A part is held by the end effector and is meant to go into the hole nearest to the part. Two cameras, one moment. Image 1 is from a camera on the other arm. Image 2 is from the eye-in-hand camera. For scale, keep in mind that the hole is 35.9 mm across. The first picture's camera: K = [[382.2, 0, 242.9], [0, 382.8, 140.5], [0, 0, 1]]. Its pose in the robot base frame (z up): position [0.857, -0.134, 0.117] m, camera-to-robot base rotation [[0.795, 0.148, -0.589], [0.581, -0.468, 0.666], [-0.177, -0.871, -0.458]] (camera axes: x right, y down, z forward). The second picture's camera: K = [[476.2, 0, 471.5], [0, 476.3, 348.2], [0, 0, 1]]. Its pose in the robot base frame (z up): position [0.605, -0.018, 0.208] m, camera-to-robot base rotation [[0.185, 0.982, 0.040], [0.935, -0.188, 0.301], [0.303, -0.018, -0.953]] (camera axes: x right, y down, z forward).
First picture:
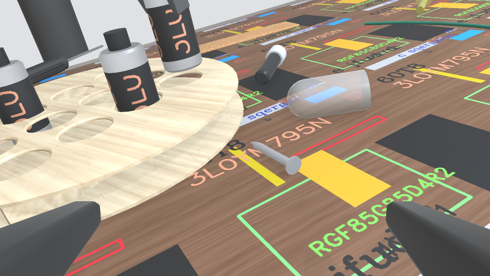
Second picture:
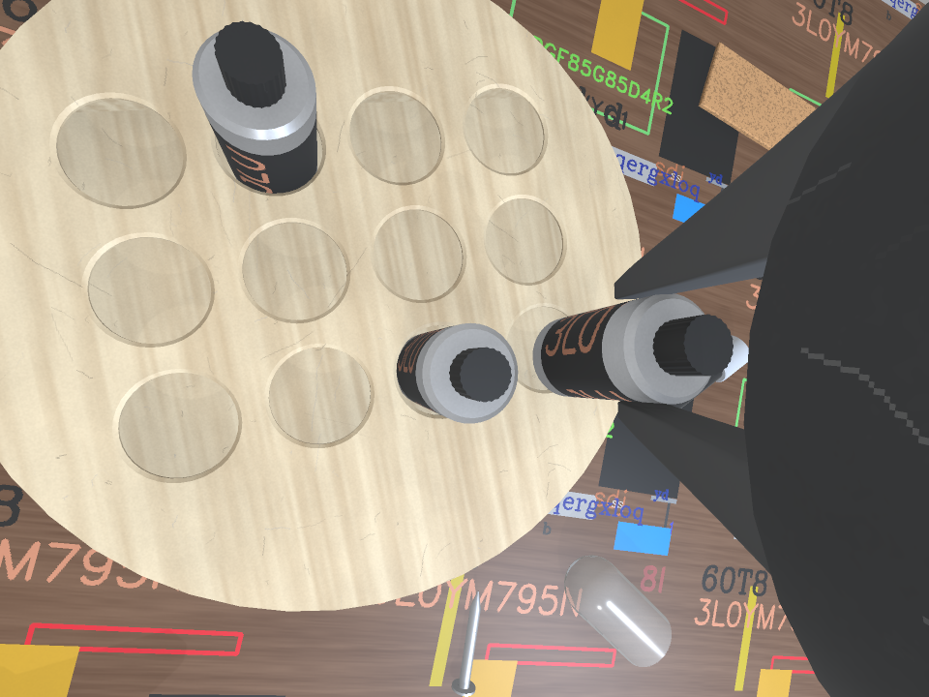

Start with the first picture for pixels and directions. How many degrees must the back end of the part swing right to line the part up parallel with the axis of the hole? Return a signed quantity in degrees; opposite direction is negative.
1

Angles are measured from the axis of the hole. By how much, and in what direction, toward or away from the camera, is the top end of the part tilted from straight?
2° away from the camera

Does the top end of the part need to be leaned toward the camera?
Yes
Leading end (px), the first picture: (184, 66)
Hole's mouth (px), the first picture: (180, 78)
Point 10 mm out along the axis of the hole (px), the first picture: (177, 67)
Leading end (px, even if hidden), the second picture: (566, 357)
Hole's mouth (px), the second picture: (546, 348)
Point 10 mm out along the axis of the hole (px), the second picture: (557, 347)
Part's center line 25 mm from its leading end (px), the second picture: (600, 354)
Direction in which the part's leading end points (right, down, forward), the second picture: [-0.30, 0.06, 0.95]
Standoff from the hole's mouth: 9.4 mm
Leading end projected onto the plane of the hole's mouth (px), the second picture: (555, 357)
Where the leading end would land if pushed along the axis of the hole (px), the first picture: (186, 77)
